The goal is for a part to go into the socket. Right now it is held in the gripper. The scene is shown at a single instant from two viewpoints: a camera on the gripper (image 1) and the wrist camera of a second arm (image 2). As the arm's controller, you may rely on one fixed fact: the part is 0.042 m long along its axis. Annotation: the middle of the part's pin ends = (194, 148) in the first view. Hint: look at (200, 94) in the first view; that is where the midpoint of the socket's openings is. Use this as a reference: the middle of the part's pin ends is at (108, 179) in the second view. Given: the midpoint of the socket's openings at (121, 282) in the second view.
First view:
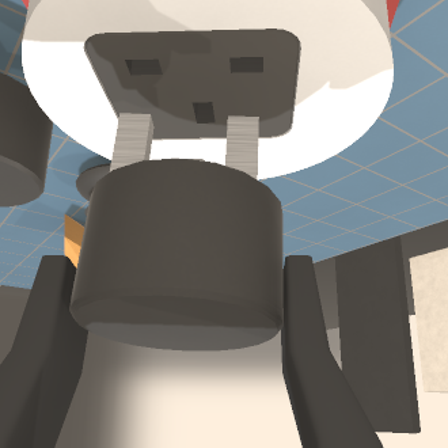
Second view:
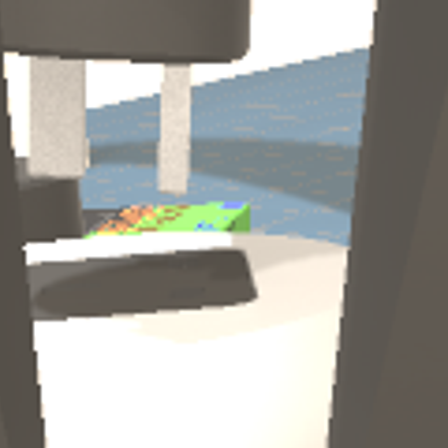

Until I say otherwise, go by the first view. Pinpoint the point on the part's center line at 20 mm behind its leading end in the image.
(187, 226)
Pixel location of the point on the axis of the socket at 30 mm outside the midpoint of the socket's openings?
(196, 213)
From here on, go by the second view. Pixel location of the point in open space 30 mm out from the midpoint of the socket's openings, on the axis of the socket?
(101, 53)
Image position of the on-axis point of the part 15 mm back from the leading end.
(110, 61)
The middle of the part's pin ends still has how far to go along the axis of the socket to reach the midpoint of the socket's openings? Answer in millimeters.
13.9 mm
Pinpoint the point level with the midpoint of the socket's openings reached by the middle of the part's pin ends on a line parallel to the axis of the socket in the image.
(117, 281)
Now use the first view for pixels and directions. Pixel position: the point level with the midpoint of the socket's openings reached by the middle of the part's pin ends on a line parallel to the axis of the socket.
(196, 95)
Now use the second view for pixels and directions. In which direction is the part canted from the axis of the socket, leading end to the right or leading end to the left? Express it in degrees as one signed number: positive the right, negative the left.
-7
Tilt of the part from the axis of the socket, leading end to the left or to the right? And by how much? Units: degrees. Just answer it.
7° left
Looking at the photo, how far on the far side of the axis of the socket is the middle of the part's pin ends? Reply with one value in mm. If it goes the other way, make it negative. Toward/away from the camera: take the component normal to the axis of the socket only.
1.0
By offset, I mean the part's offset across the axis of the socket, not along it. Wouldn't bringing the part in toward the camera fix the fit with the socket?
Yes
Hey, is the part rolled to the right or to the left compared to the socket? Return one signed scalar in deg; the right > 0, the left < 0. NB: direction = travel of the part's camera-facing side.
-2
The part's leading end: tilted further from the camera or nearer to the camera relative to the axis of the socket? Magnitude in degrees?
1° nearer
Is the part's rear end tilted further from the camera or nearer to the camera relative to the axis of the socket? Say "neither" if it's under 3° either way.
neither
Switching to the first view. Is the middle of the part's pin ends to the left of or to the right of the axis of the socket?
Left
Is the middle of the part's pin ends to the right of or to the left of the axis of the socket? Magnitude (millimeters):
0.9 mm left
